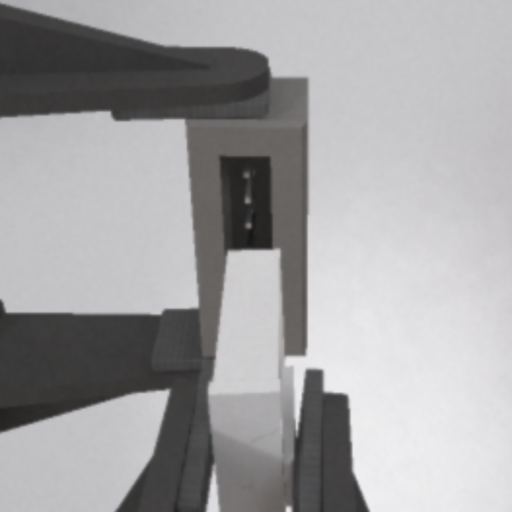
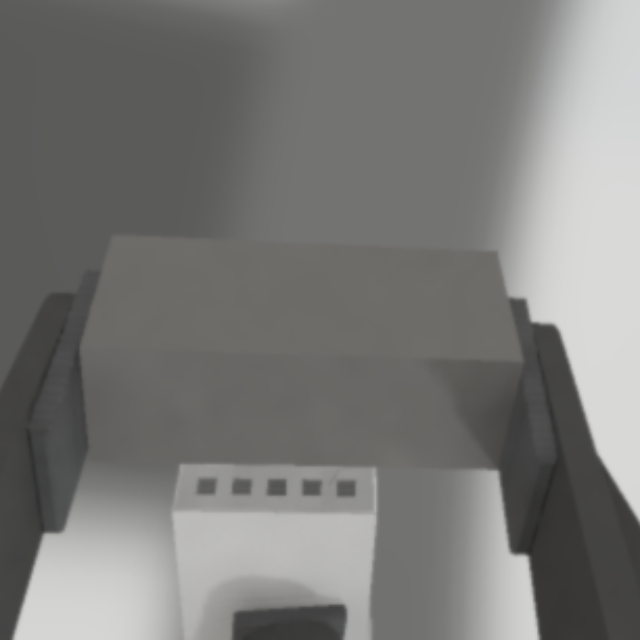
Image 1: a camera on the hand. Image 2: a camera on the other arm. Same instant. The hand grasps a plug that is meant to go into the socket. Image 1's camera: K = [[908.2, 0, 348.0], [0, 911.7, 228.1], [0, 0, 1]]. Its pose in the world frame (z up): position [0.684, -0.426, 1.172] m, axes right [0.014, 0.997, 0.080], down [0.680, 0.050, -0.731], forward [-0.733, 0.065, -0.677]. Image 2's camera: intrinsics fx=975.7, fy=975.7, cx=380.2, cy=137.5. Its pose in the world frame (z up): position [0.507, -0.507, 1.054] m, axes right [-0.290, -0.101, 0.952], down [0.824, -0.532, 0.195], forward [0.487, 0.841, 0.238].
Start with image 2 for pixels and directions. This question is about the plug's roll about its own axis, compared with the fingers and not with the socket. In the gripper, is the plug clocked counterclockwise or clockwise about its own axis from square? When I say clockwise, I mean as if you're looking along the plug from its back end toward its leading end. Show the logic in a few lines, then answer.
Across its leading end, its midline runs from (176, 485) to (376, 488)
Square in the fingers, that would run from (175, 496) to (375, 478)
So it's rolled about 7° counterclockwise
=> counterclockwise
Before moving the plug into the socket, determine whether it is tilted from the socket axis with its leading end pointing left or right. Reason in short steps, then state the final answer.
Leading end at (276, 487)
20 mm back along its center line: (277, 583)
If it were straight, that would be at (271, 587)
The difference has a component of 5.7 px right
At about 7.63 px/mm, that's 5.7 / 7.63 = 0.7 mm
Its back end leans asin(0.7 / 20) = 2° that way, so its leading end points left
=> left
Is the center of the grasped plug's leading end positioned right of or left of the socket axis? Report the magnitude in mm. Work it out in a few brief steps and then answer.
Leading end at (276, 487), socket at (330, 411)
Gap along the axis ≈ 15.7 mm
Pushed straight in, it lands at (282, 394)
Its miss has a component of 49.2 px left
Scale that way ≈ 9.01 px/mm
Offset = 49.2 / 9.01 = 5.5 mm
=> left, 5.5 mm
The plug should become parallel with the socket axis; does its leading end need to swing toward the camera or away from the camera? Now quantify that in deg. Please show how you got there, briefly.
Leading end at (276, 487)
20 mm back along its center line: (277, 583)
If it were straight, that would be at (271, 587)
The difference has a component of 4.1 px away from the camera
At about 7.01 px/mm, that's 4.1 / 7.01 = 0.6 mm
Its back end leans asin(0.6 / 20) = 2° that way, so its leading end points toward the camera
=> away, 2°
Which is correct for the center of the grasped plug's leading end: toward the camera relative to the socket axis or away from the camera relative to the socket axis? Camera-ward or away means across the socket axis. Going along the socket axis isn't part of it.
away
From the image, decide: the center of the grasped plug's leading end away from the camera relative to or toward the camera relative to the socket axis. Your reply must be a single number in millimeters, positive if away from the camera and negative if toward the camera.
2.0
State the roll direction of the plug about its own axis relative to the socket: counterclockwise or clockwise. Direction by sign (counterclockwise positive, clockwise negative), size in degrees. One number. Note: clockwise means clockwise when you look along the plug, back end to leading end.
1
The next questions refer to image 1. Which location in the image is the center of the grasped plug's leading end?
(258, 325)
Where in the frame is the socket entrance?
(247, 230)
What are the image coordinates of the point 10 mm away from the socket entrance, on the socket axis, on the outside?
(243, 268)
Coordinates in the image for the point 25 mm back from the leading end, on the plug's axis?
(252, 455)
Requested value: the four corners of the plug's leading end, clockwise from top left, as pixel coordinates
(228, 249), (279, 248), (286, 394), (238, 395)
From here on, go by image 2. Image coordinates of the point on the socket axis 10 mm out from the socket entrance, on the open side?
(324, 471)
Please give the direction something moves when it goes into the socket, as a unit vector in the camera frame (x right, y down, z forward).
[0.09, -0.85, -0.52]
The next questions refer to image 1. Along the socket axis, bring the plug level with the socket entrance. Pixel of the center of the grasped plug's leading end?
(264, 261)
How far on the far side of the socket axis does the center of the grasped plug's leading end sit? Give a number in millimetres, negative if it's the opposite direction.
5.1
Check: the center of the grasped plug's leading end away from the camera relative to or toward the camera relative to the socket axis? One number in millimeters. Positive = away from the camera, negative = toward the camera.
5.1
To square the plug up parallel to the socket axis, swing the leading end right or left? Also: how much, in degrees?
right, 1°
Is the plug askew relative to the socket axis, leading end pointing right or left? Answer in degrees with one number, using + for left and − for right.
1
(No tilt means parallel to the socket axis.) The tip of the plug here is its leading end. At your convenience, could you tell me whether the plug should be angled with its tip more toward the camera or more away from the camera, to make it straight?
Toward
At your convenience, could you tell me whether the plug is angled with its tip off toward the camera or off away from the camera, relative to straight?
Away
